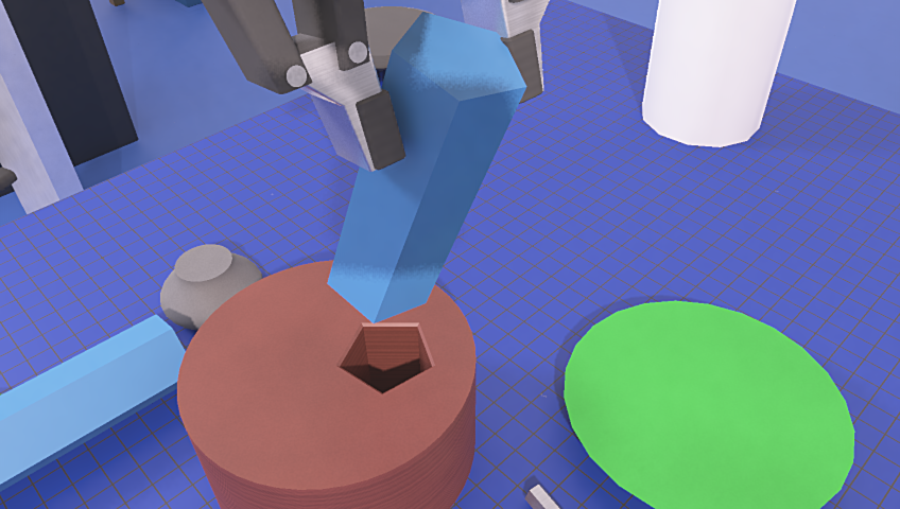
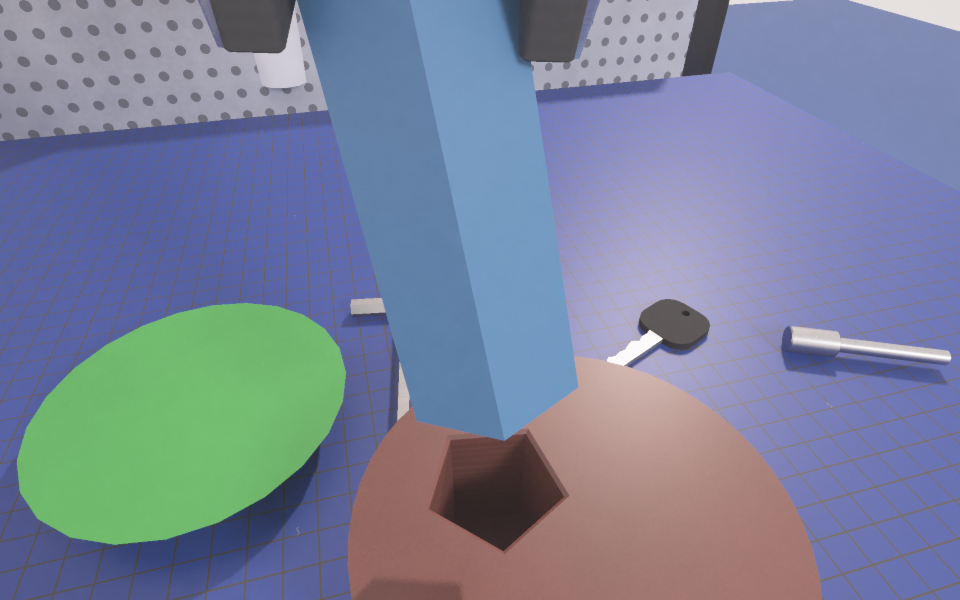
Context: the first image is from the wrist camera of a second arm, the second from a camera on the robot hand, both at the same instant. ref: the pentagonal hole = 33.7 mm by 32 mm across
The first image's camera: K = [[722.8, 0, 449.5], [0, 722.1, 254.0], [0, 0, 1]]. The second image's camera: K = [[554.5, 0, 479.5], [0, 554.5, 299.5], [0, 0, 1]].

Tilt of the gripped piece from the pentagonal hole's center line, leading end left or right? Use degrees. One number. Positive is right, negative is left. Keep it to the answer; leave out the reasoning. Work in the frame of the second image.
11.5
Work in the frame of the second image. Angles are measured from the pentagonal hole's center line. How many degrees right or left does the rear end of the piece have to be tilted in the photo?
11.5° right.
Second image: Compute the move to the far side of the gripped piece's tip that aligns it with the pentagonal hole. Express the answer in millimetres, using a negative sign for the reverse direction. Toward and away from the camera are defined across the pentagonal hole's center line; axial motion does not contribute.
1.1
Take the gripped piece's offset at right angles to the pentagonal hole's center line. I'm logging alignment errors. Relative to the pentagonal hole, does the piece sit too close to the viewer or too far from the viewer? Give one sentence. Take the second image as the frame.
It sits too close to the viewer.
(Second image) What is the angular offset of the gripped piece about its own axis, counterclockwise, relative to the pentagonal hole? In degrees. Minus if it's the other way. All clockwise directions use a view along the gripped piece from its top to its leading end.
0.6
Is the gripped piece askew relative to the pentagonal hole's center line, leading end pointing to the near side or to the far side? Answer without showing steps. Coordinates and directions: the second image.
near side
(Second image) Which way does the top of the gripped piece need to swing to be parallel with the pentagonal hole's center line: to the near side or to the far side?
near side
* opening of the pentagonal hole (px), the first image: (386, 353)
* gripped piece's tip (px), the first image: (378, 280)
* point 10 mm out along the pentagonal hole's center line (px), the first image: (384, 334)
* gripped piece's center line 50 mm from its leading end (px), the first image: (416, 178)
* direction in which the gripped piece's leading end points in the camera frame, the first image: [-0.29, 0.61, 0.74]
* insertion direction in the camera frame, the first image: [0.02, 0.75, 0.66]
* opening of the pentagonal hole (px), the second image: (494, 481)
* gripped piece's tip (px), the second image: (494, 390)
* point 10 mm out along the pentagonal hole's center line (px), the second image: (495, 457)
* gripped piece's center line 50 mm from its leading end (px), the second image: (443, 152)
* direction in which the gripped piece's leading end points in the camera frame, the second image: [0.19, 0.91, 0.38]
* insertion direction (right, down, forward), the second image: [0.00, 0.77, 0.64]
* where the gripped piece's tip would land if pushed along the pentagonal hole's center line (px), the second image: (492, 484)
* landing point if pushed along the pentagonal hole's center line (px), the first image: (386, 350)
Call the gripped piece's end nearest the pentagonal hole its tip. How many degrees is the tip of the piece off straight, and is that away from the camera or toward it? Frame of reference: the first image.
11.9°, away from the camera
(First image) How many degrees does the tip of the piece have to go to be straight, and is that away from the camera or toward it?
11.9°, toward the camera
